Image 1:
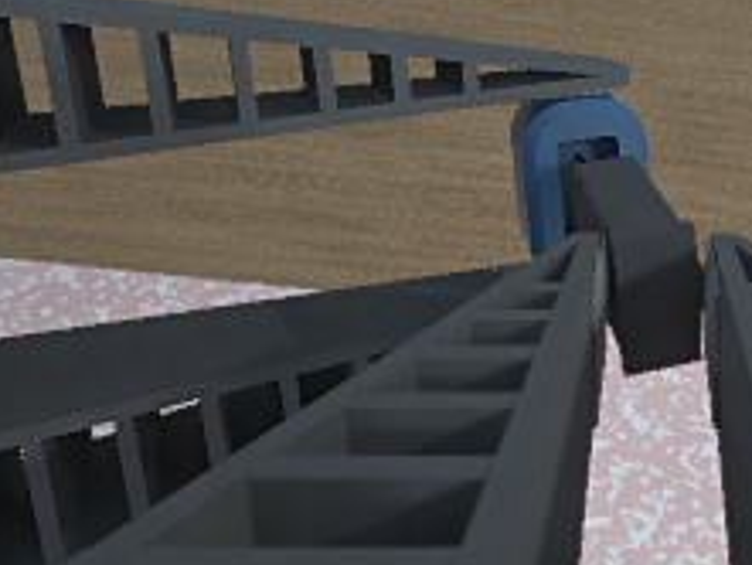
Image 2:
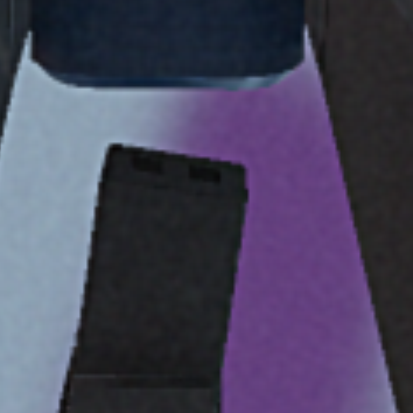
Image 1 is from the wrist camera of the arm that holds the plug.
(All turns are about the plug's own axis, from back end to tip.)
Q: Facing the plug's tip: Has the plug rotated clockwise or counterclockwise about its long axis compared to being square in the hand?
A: clockwise
